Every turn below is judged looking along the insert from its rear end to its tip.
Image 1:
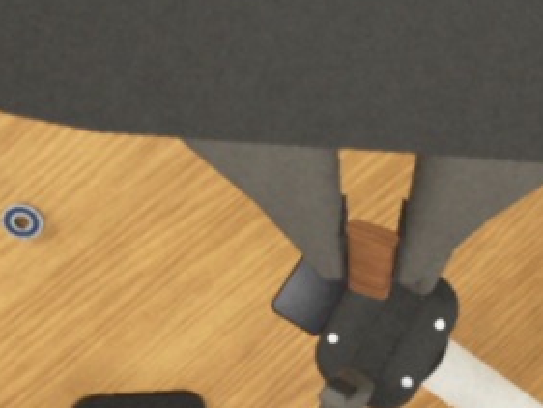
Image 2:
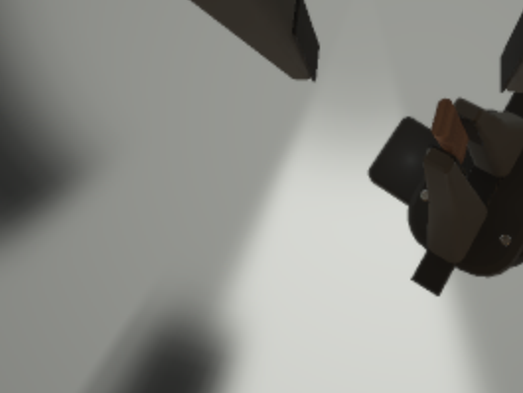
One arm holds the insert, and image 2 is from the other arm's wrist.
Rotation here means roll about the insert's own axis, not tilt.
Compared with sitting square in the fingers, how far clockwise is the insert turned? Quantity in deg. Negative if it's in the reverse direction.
15
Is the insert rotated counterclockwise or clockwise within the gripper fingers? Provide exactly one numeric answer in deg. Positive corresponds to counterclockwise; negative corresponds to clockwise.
-15
